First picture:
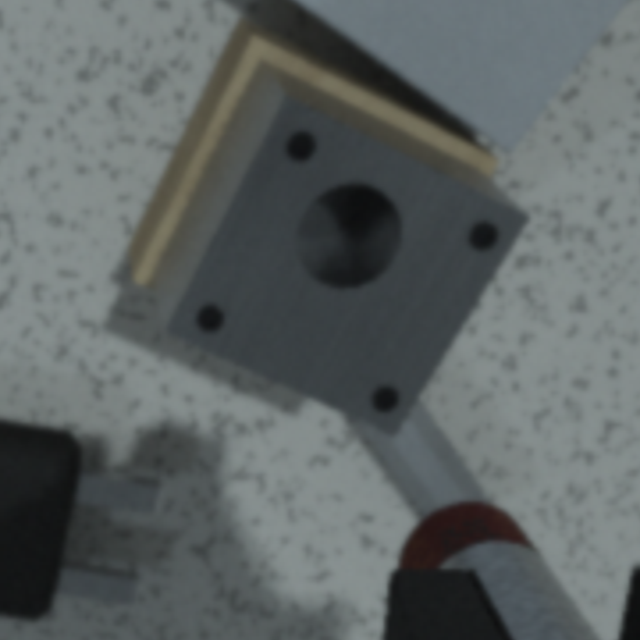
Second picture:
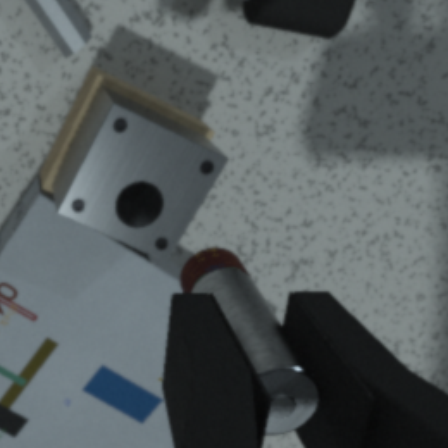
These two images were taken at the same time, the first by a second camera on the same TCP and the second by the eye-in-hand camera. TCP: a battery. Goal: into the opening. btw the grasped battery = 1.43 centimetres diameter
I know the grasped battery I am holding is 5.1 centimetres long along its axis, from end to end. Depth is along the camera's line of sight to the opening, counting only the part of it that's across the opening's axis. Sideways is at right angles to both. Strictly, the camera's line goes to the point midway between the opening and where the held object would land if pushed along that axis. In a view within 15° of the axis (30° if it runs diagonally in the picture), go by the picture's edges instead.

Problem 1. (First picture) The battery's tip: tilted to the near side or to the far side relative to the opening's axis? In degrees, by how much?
Can't tell exactly from this view: somewhere between 22° to the near side and 7° to the far side. I'd look again from closer, or from another side.
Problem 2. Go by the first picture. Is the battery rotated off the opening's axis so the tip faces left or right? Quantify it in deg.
Hard to tell from this view: probably between 21° left and 7° right. I'd look again from closer, or from another side.
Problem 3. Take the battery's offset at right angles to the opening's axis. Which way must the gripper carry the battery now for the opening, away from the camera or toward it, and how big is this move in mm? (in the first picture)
Toward the camera, 9.2 mm.
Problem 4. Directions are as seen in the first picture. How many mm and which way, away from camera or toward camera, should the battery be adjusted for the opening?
9.2 mm toward the camera.
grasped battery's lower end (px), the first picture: [461, 559]
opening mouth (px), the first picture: [349, 237]
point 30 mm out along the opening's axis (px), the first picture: [384, 293]
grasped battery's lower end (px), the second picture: [211, 275]
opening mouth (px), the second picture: [139, 205]
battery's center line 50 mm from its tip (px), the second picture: [278, 403]
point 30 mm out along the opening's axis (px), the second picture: [154, 235]
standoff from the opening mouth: 89.7 mm
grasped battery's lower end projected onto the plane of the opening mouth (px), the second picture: [146, 170]
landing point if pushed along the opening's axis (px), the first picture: [333, 310]
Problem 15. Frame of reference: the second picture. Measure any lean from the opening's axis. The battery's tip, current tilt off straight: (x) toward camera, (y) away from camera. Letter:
x
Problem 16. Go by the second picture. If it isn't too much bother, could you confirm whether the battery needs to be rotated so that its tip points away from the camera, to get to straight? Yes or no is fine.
Yes
